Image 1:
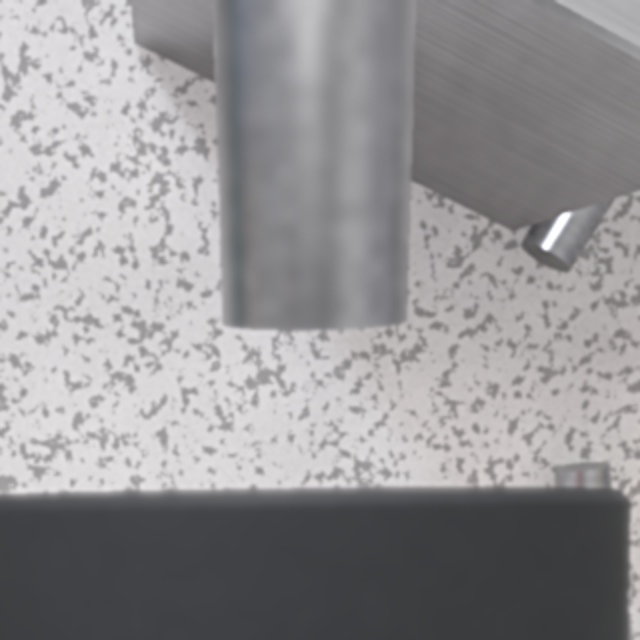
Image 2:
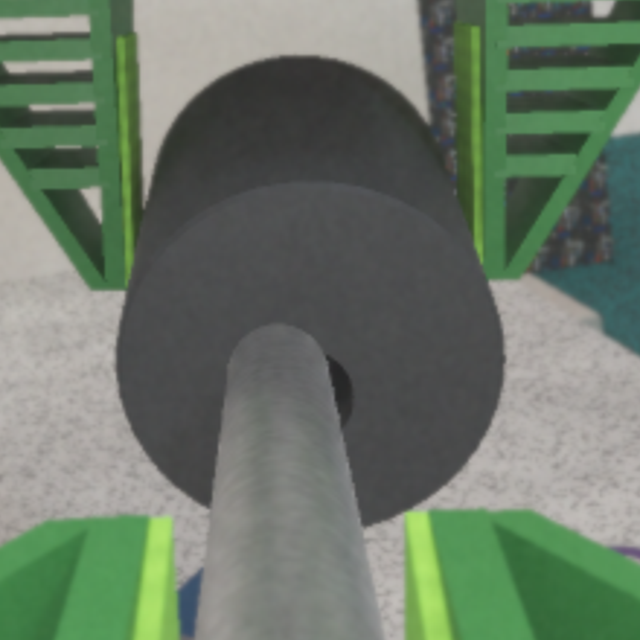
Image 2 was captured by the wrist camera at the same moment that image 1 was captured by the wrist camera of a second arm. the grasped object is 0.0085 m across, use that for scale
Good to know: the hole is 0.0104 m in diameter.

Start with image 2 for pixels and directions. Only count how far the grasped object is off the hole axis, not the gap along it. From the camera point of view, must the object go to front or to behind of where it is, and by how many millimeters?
To behind, 6.5 mm
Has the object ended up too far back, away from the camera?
No
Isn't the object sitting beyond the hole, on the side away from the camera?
No
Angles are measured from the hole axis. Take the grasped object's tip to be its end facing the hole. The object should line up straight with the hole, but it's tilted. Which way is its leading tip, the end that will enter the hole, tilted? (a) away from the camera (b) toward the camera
a
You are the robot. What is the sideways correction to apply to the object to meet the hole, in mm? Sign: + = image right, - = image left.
+1.6 mm
